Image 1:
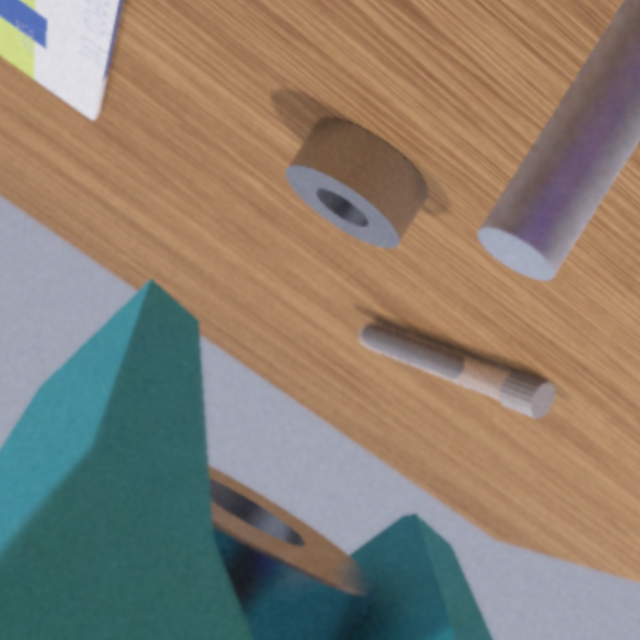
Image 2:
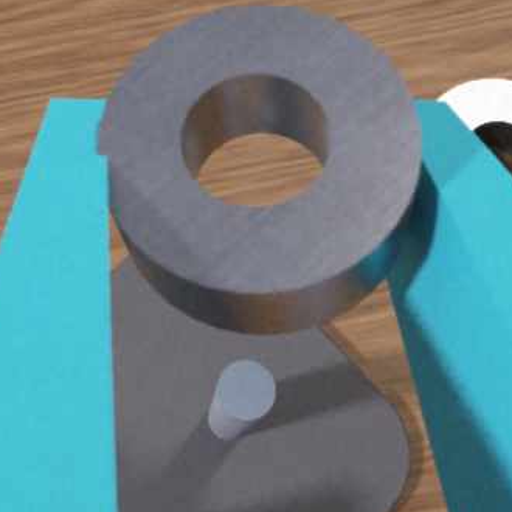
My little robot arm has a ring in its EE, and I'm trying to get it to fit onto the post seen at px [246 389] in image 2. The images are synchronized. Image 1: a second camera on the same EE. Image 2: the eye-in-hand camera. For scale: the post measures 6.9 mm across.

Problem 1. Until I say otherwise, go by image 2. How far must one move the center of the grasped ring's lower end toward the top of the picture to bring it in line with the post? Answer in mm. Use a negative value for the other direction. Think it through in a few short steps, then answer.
Leading end at x=261, y=193, post at x=246, y=389
Gap along the axis ≈ 27.7 mm
Pushed straight on, it lands at x=246, y=252
Its miss has a component of 137.7 px toward the top of the picture
Scale that way ≈ 8.29 px/mm
Offset = 137.7 / 8.29 = 16.6 mm
Answer: -16.6

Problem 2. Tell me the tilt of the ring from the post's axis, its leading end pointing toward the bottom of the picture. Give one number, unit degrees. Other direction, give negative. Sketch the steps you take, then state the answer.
Leading end at x=261, y=193
10 mm back along its center line: x=256, y=148
If it were straight, that would be at x=268, y=164
The difference has a component of 16.6 px toward the top of the picture
At about 10.44 px/mm, that's 16.6 / 10.44 = 1.6 mm
Its back end leans asin(1.6 / 10) = 9° that way, so its leading end points toward the bottom of the picture
Answer: 9
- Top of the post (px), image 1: x=515, y=254
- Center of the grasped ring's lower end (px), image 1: x=242, y=506
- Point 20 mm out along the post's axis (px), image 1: x=379, y=469
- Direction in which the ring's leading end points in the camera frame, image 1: [0.50, -0.84, -0.20]
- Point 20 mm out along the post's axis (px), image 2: x=257, y=372
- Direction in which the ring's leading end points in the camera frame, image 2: [0.16, 0.50, 0.85]
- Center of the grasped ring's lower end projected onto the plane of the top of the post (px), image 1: x=405, y=248

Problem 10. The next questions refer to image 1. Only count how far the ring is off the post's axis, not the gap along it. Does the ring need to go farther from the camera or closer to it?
Closer to the camera, by 14.5 mm.

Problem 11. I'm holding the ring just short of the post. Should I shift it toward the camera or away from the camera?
I should shift it toward the camera.
